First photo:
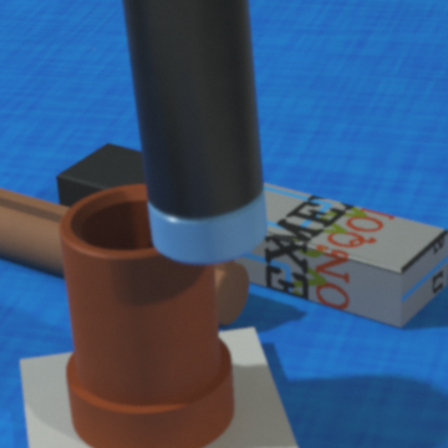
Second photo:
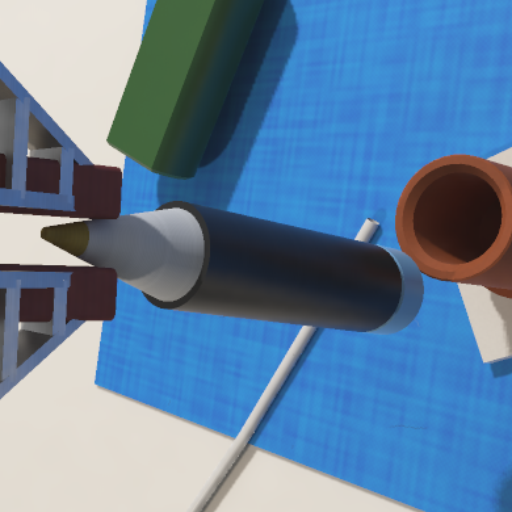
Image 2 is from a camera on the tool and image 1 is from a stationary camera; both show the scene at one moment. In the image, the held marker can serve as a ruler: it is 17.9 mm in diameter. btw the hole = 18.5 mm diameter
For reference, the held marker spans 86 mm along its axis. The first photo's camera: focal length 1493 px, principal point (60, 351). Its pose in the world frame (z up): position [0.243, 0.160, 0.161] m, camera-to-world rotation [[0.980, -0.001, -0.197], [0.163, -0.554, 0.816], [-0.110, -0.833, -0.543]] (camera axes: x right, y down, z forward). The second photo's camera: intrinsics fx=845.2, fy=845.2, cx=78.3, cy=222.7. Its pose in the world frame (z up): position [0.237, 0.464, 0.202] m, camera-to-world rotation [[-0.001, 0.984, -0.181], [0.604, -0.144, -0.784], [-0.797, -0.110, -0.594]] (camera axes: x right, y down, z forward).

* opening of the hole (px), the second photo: (451, 217)
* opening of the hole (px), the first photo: (134, 218)
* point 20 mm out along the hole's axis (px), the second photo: (393, 205)

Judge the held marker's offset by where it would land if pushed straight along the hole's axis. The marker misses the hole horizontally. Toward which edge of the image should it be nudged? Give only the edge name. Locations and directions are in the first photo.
left
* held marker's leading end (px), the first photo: (210, 238)
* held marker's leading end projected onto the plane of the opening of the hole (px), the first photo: (211, 257)
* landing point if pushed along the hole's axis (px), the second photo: (395, 292)

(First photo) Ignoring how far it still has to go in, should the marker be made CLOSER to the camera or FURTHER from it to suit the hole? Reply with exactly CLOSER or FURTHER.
FURTHER

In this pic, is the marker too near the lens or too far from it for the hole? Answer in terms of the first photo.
Too near
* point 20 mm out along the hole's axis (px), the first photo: (124, 107)
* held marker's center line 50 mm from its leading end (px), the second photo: (216, 262)

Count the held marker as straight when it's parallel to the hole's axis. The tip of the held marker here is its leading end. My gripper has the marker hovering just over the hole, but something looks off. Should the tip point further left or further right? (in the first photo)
Further left.

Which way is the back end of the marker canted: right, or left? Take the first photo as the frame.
It's canted left.
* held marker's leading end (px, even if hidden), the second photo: (386, 291)
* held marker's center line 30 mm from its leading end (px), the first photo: (191, 58)
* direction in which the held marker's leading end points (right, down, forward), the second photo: [0.79, 0.15, 0.59]

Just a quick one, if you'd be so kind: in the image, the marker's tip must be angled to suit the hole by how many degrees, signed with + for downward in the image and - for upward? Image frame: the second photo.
-2°

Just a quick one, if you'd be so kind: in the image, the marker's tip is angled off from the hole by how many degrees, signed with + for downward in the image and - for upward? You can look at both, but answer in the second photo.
+2°
